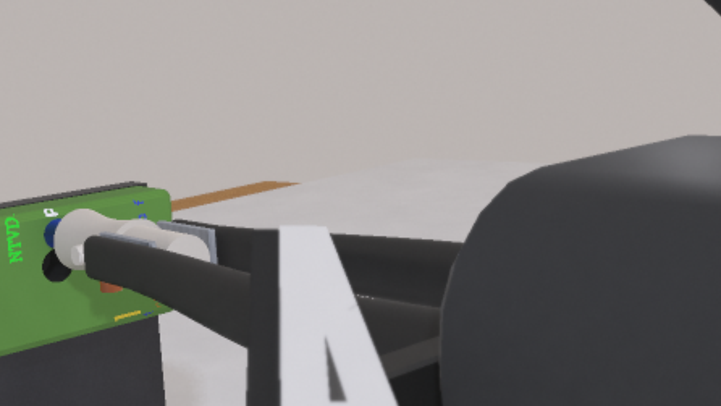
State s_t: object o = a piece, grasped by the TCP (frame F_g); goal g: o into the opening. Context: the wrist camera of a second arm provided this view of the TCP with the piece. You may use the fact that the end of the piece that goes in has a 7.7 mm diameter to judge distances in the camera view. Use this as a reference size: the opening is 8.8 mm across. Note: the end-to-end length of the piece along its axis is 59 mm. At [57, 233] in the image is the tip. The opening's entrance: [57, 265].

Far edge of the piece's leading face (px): [70, 237]
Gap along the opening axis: 1 mm
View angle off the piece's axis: 28°
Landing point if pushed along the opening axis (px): [55, 233]
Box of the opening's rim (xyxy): [42, 248, 73, 282]

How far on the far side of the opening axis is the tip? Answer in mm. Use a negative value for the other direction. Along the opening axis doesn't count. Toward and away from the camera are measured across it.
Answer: -3

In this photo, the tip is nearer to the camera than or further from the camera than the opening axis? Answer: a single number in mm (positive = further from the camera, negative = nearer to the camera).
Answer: -3
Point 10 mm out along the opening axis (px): [76, 270]
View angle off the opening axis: 28°
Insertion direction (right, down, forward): [-0.62, -0.03, 0.79]
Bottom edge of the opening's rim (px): [53, 282]
